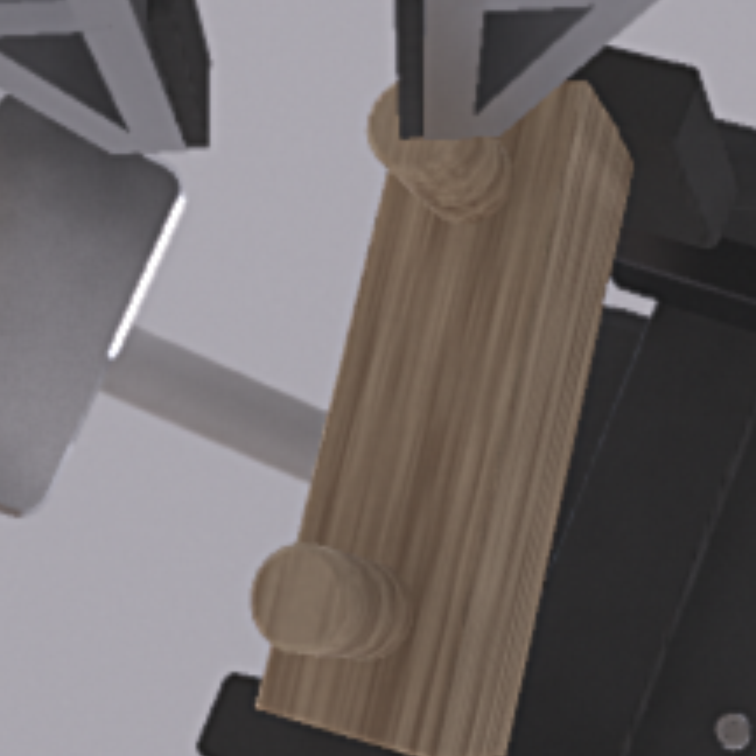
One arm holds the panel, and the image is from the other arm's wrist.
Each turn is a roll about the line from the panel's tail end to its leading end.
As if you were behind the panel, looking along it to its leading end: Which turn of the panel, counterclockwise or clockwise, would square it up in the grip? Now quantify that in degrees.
counterclockwise, 9 degrees
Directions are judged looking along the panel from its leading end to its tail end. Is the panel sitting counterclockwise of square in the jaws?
yes
